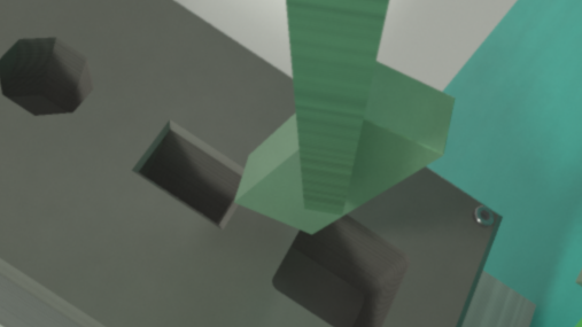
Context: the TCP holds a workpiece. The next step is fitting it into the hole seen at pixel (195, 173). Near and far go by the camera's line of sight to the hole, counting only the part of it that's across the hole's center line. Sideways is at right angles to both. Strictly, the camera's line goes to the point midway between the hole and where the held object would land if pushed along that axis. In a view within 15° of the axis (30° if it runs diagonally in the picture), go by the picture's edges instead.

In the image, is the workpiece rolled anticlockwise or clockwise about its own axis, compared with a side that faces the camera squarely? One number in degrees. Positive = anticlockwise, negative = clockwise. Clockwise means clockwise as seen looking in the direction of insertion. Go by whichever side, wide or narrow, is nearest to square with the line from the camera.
33.9
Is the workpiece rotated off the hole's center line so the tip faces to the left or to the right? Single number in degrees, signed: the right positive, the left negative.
-6.2
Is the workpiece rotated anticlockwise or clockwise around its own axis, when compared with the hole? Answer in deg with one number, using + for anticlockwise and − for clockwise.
14.5
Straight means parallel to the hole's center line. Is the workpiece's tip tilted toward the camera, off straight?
No.
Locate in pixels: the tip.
(279, 195)
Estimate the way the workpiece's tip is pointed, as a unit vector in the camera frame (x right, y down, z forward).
[-0.39, 0.37, 0.84]
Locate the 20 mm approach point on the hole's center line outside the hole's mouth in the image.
(223, 127)
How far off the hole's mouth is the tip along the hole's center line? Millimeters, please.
9.7 mm
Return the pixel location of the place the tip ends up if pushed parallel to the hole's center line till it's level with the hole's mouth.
(264, 214)
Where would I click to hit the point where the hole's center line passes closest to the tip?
(208, 152)
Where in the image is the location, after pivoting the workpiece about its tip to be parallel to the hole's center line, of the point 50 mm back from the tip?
(384, 63)
